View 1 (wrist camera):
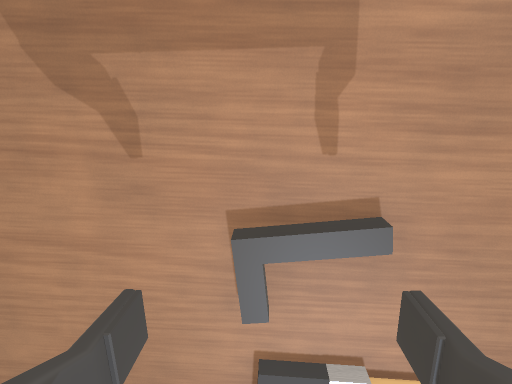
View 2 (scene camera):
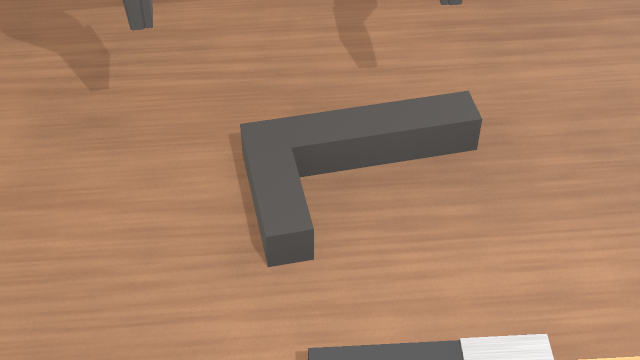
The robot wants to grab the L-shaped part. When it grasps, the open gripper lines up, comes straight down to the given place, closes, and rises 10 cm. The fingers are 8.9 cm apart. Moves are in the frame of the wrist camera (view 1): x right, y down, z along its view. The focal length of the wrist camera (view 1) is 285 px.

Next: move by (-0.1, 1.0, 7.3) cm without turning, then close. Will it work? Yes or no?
Yes

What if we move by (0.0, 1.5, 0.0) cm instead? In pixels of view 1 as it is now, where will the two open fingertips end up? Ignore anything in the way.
(145, 355) and (398, 359)

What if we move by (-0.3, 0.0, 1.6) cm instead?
(154, 297) and (371, 298)
